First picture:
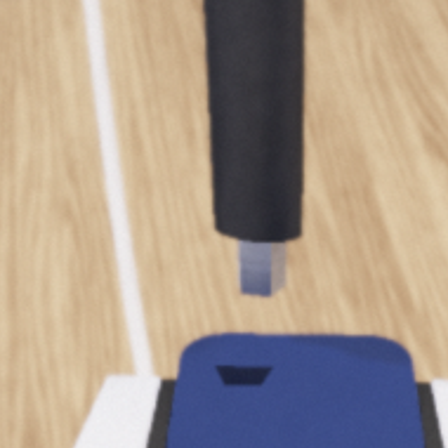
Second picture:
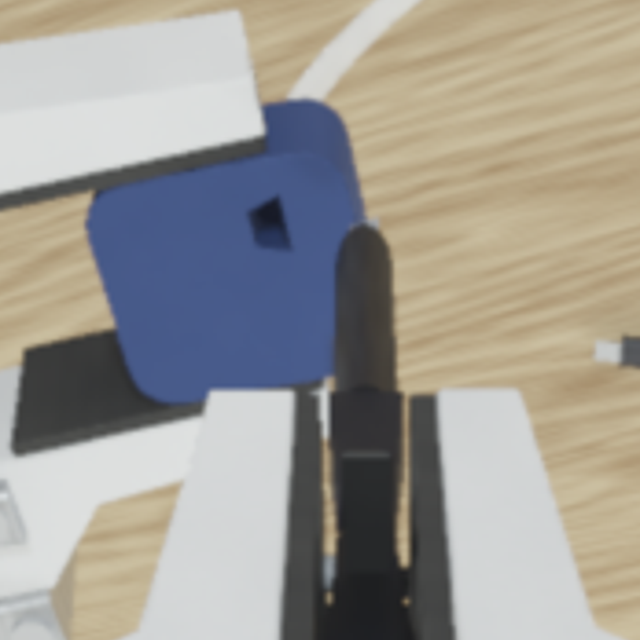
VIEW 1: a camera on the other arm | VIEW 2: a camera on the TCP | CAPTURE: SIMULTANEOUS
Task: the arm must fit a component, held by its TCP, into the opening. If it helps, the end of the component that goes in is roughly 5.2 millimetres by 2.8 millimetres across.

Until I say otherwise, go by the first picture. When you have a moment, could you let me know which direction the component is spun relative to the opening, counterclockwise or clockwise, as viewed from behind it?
Clockwise
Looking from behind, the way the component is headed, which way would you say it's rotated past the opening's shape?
Clockwise.
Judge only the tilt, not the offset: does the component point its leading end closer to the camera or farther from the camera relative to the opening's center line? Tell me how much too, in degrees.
0.0°
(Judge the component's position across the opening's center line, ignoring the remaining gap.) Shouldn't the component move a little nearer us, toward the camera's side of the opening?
Yes
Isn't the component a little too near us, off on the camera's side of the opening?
No
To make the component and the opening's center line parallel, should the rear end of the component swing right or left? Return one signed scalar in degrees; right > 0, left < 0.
0.0
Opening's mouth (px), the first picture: (243, 375)
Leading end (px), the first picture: (259, 289)
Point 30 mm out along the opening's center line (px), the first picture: (234, 67)
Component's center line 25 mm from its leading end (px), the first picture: (254, 36)
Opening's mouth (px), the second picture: (268, 226)
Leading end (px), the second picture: (364, 241)
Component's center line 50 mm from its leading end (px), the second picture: (366, 522)
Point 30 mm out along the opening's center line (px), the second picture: (253, 368)
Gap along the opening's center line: 4.6 mm
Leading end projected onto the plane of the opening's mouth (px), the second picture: (363, 222)
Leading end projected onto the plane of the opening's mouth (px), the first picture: (259, 328)
